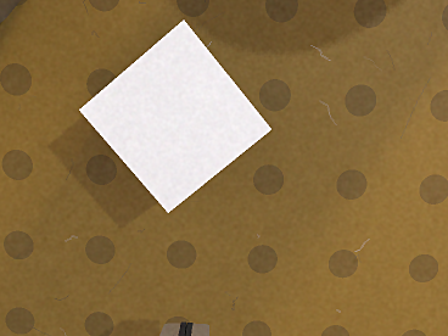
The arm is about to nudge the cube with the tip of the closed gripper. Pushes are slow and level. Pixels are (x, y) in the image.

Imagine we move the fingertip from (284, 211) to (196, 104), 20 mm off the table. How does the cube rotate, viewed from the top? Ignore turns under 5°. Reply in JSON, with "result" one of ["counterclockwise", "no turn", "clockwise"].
{"result": "counterclockwise"}

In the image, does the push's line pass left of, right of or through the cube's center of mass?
Right of it

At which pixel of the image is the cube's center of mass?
(181, 115)

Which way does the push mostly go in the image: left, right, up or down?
up
